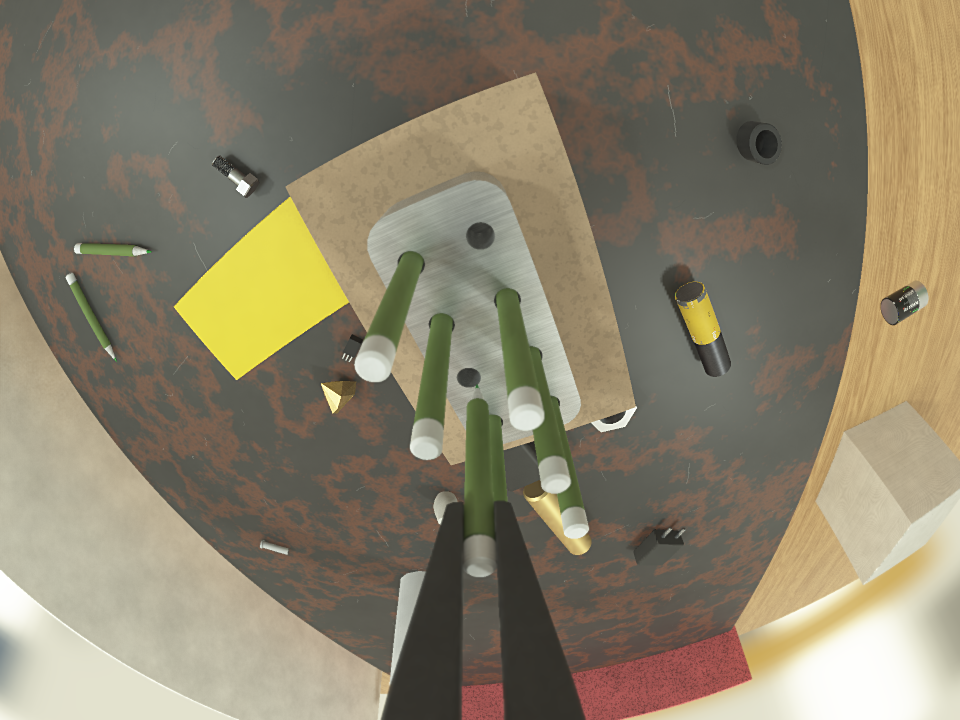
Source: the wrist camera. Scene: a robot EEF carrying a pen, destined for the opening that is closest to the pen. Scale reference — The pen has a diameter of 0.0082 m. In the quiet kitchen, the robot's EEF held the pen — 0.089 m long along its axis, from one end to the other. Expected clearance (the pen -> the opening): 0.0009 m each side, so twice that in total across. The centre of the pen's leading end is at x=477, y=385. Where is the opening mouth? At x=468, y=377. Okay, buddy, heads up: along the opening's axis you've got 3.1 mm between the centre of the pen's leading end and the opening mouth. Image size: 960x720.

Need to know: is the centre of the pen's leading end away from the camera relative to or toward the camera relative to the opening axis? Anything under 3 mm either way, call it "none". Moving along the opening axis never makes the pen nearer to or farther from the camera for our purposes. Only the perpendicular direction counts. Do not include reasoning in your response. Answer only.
none

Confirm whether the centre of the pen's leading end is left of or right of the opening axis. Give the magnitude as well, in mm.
right, 3.4 mm

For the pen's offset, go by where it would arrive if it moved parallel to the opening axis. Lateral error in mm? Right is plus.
3.4 mm

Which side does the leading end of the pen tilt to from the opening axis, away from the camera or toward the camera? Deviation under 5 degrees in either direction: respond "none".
away

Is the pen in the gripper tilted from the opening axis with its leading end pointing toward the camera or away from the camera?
away
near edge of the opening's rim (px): x=468, y=367
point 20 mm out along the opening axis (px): x=468, y=408
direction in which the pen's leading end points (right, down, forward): [-0.01, -0.45, 0.89]
